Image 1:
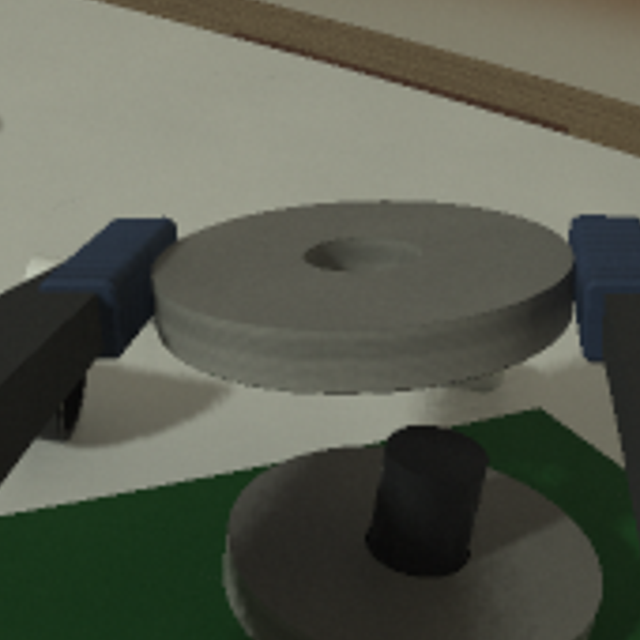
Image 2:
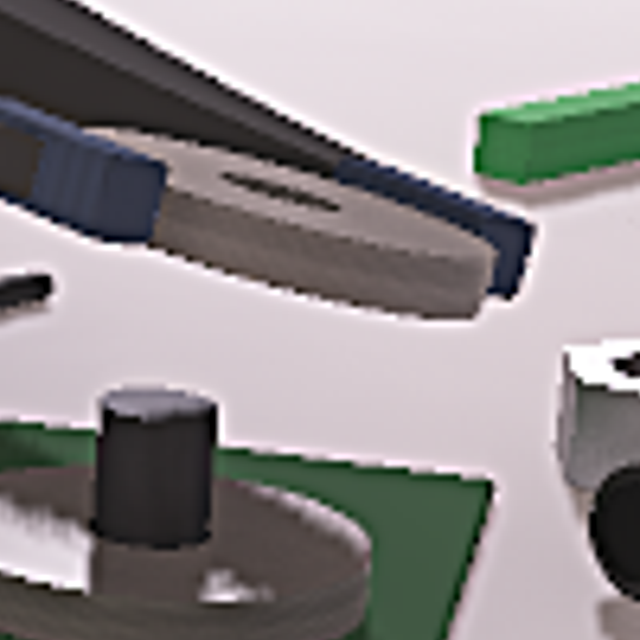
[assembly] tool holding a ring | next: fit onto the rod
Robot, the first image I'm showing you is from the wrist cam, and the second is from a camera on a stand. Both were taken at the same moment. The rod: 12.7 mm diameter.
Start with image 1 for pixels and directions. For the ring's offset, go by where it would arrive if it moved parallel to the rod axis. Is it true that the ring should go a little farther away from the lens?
No
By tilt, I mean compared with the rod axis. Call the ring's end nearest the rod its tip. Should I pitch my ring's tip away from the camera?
Yes.
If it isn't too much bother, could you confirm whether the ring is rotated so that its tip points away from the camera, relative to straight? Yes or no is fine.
No
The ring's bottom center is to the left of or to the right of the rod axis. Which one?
Left
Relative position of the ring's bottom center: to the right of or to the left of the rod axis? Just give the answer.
Left
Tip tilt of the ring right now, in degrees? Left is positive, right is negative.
-12°
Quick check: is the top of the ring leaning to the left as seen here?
Yes.
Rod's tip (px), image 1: (437, 451)
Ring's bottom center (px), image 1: (364, 309)
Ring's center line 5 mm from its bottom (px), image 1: (362, 269)
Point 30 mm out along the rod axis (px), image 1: (485, 220)
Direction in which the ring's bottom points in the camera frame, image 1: [0.00, 0.95, 0.32]
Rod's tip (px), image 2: (159, 403)
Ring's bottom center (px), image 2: (263, 253)
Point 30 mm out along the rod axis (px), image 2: (181, 128)
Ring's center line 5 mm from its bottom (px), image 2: (275, 208)
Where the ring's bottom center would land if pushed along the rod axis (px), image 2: (251, 395)
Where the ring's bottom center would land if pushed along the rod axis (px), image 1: (345, 426)
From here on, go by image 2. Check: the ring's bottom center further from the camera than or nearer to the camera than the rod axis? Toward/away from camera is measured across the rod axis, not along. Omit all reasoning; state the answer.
Further
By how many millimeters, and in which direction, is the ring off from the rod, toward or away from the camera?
6.5 mm away from the camera
